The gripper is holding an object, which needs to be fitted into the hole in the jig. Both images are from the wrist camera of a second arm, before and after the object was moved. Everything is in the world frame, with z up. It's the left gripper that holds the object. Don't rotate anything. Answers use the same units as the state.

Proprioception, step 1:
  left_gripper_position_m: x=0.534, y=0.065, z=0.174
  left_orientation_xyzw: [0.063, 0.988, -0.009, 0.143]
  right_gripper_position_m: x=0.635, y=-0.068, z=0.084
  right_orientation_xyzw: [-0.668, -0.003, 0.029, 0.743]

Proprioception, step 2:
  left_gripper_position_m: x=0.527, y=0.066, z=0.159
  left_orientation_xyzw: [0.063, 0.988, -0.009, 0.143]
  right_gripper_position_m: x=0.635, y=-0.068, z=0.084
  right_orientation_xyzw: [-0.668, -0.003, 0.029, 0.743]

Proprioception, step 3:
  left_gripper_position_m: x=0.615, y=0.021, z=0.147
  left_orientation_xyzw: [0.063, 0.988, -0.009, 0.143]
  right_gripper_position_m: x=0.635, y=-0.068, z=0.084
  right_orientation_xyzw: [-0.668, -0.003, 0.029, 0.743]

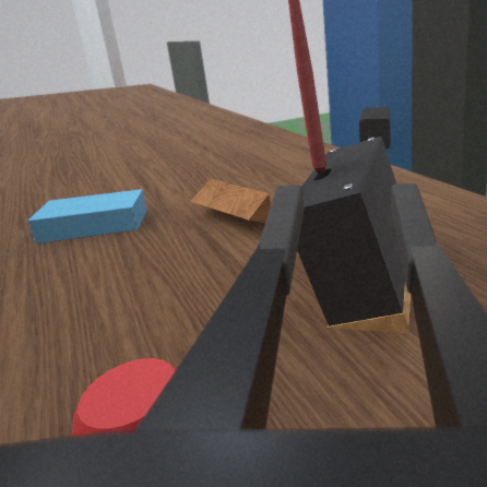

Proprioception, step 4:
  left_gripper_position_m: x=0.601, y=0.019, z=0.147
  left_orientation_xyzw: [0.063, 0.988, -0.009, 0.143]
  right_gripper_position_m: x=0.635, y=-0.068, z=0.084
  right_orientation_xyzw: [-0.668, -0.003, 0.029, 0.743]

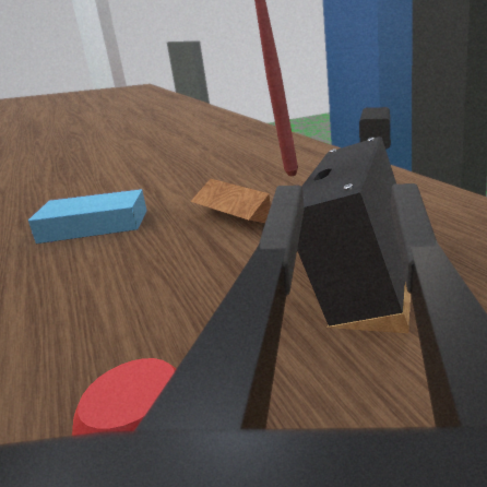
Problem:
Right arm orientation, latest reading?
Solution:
[-0.668, -0.003, 0.029, 0.743]
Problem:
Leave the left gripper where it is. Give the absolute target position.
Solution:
x=0.601, y=0.019, z=0.147
